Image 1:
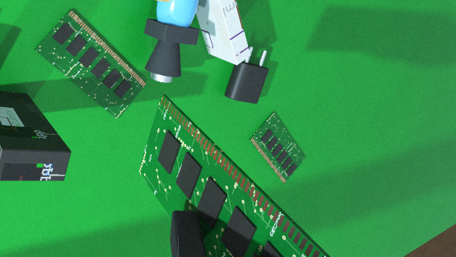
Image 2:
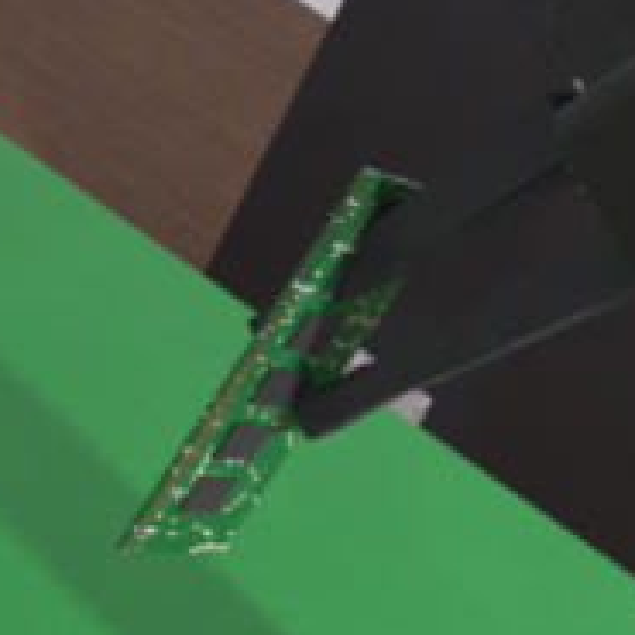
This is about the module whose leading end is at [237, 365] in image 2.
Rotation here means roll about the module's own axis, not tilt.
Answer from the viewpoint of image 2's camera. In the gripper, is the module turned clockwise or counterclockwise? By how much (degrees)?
counterclockwise, 27°
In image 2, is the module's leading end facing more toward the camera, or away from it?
toward
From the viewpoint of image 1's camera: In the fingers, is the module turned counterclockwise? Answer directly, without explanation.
yes
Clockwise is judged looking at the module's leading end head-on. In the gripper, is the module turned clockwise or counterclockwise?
counterclockwise
